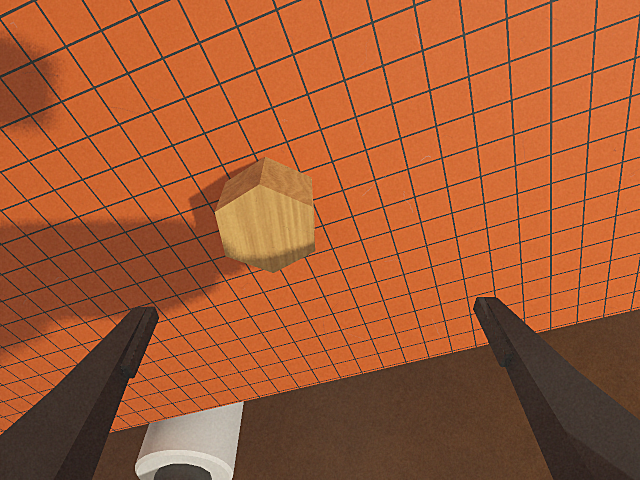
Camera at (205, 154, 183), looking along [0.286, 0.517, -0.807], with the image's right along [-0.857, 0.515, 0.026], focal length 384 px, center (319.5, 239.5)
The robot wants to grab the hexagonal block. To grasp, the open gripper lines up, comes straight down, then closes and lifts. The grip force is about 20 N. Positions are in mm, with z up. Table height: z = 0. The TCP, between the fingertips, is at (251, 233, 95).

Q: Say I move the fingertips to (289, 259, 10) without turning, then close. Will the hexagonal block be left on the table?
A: Yes

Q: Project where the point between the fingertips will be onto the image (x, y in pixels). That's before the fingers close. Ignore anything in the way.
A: (279, 250)

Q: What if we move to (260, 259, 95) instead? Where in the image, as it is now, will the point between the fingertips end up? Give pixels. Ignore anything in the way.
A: (332, 357)

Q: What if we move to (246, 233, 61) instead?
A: (324, 240)
